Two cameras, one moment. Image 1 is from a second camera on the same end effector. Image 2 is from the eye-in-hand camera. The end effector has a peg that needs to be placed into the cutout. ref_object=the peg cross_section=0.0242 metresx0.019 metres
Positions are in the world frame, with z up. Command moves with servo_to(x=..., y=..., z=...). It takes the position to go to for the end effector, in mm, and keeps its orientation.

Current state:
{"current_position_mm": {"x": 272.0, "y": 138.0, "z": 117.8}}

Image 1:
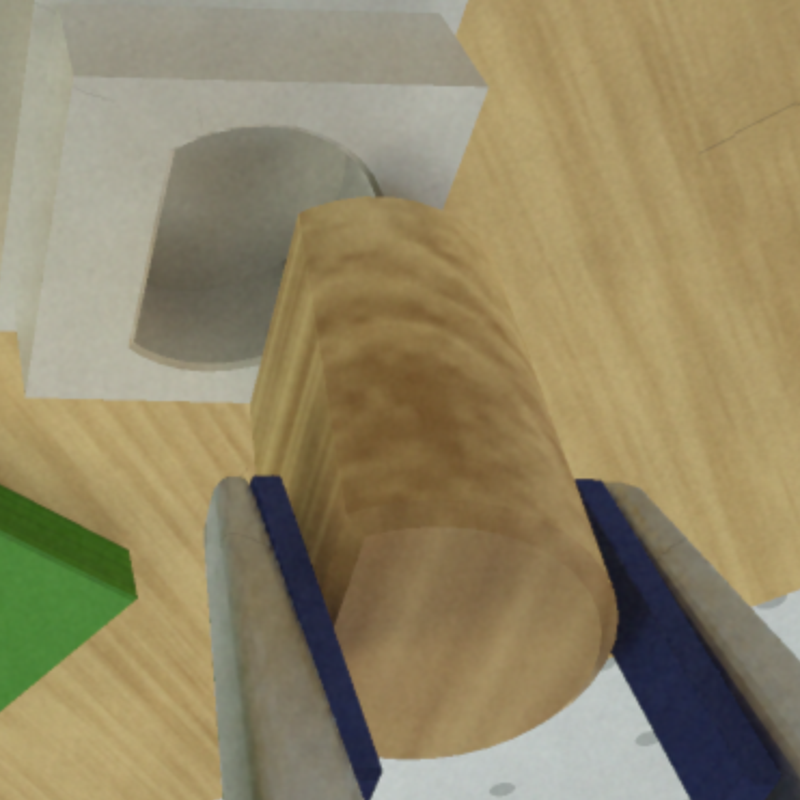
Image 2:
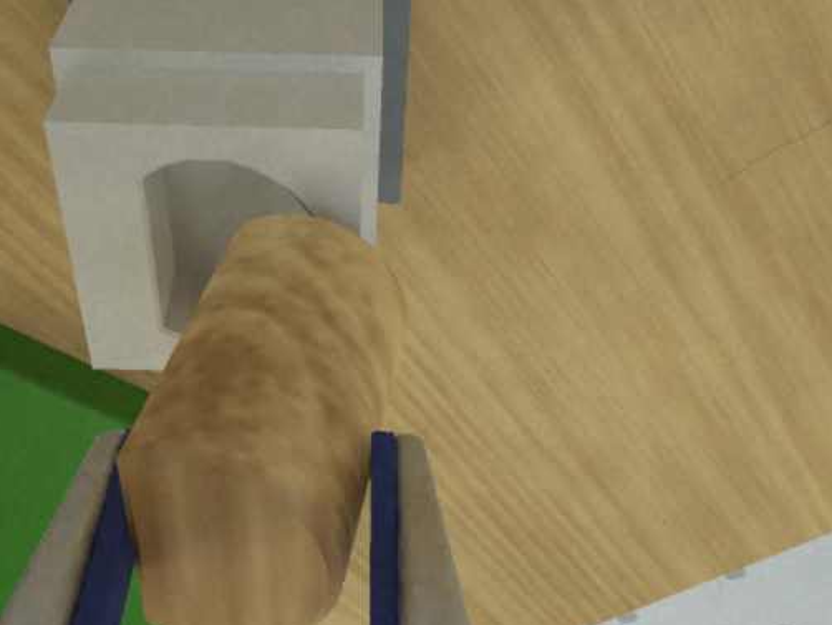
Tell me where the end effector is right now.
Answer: {"x": 272.0, "y": 138.0, "z": 117.8}
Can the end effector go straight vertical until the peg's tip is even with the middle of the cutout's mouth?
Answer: servo_to(x=272.0, y=138.0, z=114.2)
